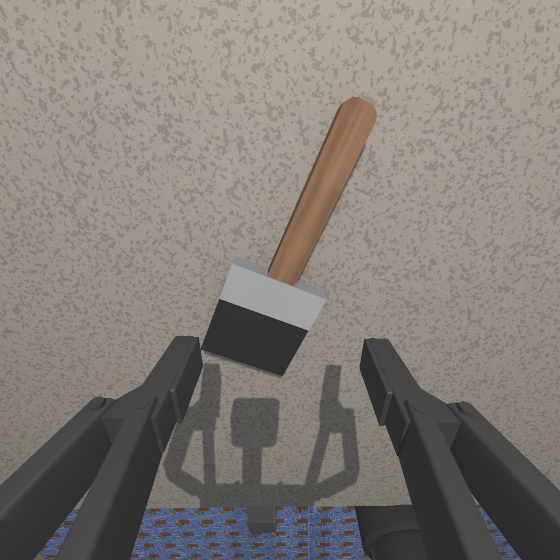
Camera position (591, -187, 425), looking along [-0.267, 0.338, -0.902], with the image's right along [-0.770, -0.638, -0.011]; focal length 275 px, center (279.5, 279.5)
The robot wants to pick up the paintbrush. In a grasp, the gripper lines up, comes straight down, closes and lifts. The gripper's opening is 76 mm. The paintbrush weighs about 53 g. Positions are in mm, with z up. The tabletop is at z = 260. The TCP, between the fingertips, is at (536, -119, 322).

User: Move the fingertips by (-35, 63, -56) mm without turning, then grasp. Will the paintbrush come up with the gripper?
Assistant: No
